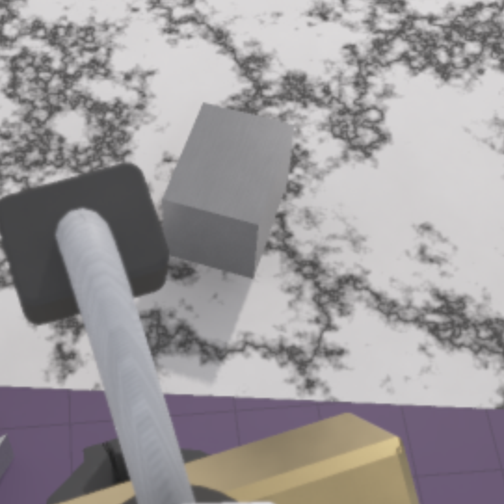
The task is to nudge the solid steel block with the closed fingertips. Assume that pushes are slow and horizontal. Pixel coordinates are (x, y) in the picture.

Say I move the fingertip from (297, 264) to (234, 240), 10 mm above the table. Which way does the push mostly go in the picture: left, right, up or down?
left

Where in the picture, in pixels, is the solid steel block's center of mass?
(228, 190)

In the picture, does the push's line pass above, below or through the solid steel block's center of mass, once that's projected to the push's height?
Below it

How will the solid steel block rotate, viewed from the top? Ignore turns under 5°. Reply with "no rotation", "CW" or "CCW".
CW
